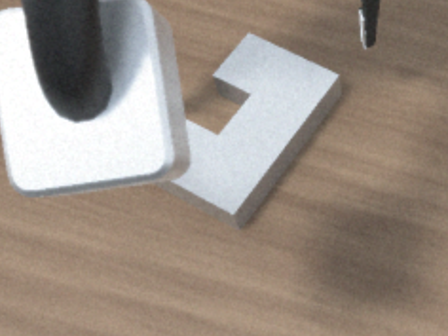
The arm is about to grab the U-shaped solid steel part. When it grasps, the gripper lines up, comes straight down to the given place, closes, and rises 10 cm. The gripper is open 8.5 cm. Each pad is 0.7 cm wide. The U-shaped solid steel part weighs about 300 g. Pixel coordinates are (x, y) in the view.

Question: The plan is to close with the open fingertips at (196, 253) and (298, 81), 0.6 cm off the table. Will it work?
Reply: No.
